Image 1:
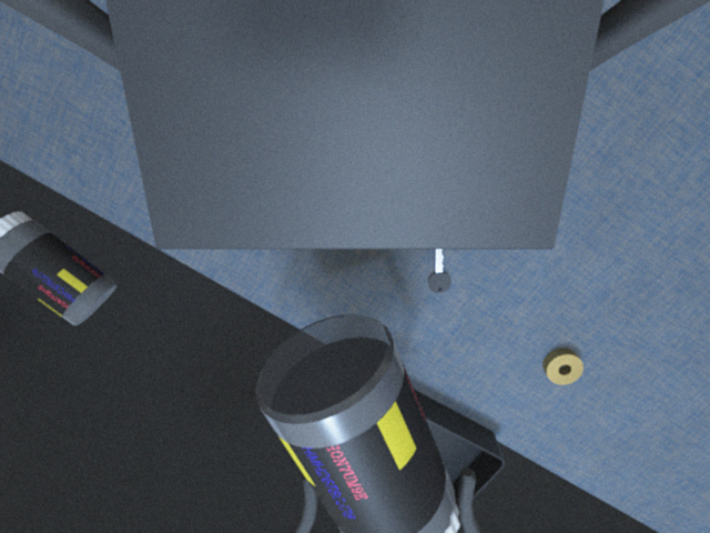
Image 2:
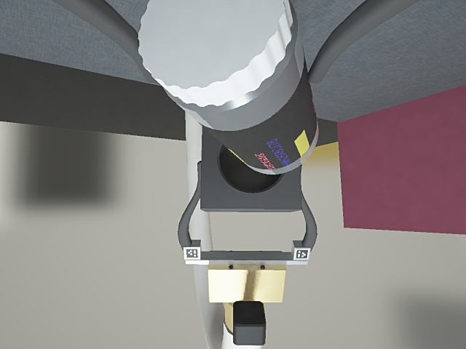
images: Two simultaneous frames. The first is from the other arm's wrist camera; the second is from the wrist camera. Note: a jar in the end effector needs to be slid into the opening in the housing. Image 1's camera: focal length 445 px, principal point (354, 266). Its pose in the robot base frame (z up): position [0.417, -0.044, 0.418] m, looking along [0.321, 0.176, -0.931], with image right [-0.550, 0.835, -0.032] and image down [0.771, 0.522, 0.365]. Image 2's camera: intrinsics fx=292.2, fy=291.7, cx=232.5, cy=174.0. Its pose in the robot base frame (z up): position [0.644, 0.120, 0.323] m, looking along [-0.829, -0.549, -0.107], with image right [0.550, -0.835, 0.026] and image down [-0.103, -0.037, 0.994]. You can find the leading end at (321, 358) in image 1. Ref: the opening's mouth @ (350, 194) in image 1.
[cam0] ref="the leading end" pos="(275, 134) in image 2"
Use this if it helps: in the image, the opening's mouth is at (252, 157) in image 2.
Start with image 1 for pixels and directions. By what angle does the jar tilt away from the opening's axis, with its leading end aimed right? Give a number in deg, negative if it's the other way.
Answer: -20
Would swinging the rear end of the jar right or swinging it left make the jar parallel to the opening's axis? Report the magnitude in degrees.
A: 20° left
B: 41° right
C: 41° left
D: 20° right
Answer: A
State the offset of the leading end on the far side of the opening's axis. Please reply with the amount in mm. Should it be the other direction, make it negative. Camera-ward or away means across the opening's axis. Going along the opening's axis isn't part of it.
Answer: 1.9
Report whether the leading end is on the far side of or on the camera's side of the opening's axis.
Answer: far side
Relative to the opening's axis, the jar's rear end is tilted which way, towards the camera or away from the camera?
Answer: away
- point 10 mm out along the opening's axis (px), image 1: (350, 224)
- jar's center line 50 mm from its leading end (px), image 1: (366, 444)
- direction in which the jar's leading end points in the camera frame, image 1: [-0.34, -0.82, -0.46]
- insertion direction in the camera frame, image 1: [0.00, -0.91, -0.42]
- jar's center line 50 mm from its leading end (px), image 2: (254, 99)
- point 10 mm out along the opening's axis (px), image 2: (253, 155)
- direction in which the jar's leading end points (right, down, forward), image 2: [0.34, 0.23, 0.91]
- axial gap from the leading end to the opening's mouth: 62.9 mm
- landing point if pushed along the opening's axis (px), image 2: (265, 156)
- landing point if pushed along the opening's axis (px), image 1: (315, 192)
